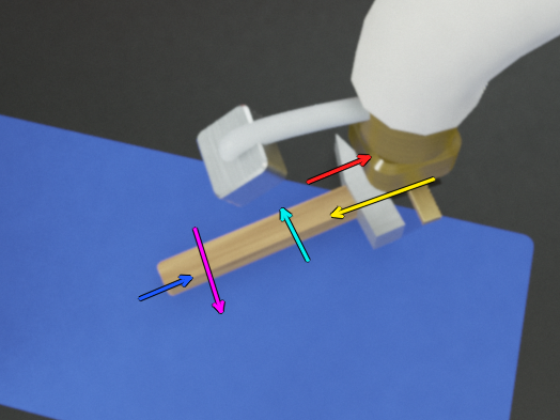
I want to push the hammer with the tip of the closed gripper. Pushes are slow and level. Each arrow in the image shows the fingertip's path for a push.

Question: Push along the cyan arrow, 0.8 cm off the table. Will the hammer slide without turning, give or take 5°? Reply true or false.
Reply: false
